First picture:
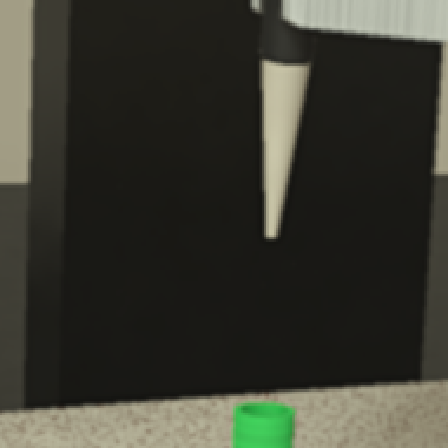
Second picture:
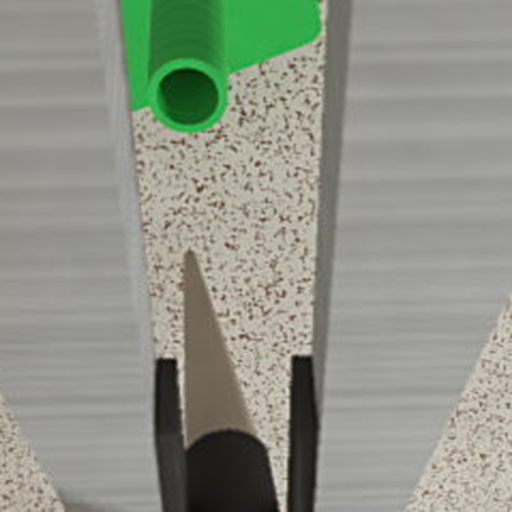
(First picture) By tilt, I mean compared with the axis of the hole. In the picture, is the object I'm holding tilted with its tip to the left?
Yes
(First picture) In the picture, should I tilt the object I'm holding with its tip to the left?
No
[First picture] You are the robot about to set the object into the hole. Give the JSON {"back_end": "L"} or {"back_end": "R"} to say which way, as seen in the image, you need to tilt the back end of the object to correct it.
{"back_end": "L"}
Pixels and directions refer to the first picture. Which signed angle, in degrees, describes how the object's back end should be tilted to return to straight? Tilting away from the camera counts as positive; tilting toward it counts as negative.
+6°
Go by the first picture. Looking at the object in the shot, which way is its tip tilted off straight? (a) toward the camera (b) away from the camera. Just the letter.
b
